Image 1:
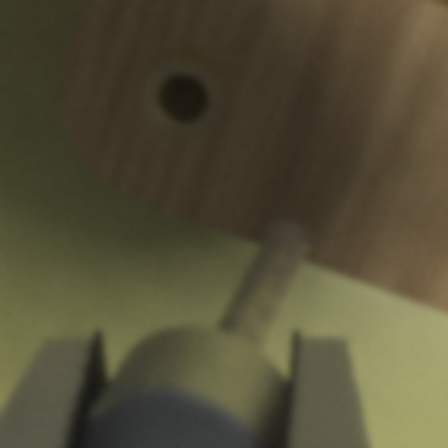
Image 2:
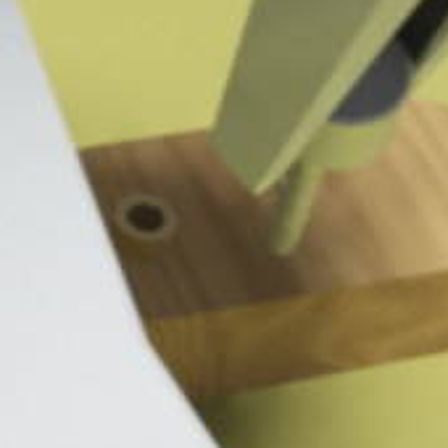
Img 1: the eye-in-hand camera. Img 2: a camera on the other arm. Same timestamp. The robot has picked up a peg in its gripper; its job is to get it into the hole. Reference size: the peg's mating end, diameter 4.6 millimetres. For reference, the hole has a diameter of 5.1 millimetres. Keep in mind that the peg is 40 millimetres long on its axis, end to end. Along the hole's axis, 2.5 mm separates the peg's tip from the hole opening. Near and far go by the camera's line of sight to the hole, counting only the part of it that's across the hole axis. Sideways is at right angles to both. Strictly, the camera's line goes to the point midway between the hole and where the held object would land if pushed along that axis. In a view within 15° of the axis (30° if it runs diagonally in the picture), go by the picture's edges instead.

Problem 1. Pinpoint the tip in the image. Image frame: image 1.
[288, 240]
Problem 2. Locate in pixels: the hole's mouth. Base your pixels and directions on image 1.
[182, 99]
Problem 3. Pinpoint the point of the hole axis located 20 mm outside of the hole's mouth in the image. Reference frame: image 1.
[154, 165]
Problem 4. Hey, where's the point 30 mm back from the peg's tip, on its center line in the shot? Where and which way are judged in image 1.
[207, 402]
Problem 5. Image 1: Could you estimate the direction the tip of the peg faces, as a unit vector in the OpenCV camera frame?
[0.18, -0.53, 0.83]
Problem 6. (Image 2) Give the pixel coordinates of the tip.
[279, 239]
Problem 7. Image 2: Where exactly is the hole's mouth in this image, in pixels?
[145, 216]
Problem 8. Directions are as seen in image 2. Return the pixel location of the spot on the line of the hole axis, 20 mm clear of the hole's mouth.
[173, 111]
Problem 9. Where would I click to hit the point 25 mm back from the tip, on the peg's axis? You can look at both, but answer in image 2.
[316, 136]
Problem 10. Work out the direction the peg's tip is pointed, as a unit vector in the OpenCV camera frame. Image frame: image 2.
[0.00, 0.61, 0.80]
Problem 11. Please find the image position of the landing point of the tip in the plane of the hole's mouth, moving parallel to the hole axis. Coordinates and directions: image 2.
[275, 251]
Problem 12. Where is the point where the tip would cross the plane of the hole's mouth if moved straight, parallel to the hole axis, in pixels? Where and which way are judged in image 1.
[289, 231]
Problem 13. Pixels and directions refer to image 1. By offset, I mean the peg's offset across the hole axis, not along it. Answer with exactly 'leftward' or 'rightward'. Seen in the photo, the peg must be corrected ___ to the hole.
leftward
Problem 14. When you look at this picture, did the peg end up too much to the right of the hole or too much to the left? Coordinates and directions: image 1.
right
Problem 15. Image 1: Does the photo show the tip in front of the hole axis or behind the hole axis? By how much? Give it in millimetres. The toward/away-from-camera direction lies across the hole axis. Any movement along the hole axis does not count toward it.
Behind, 10 mm
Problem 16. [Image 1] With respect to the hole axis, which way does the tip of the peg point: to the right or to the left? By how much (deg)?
Right, 8°
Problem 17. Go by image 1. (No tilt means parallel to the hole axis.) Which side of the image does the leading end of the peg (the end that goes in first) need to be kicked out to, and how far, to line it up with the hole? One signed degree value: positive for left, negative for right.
8°
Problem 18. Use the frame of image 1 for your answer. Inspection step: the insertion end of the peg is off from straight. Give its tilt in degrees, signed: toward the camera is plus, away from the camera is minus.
9°
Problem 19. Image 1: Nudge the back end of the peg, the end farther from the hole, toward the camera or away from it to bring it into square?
Toward the camera
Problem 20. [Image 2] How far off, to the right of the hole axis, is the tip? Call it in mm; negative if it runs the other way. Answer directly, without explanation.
+17
